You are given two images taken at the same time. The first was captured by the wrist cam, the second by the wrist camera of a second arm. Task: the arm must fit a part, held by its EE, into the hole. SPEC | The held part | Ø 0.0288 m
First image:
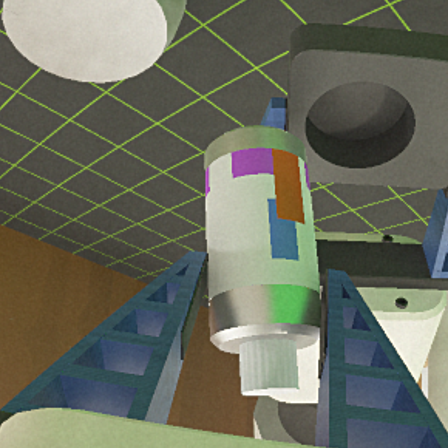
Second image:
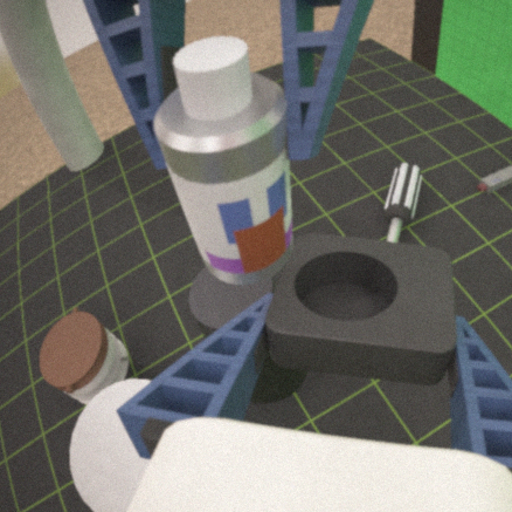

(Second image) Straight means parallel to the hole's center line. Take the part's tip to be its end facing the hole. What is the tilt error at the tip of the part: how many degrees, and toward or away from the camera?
19° away from the camera
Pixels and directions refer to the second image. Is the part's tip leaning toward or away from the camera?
It's leaning away from the camera.
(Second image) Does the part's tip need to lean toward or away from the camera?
It needs to lean toward the camera.
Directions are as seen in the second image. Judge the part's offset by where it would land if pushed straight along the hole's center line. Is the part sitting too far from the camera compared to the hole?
Yes
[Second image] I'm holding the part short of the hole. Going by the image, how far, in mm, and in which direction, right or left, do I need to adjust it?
30.7 mm, right
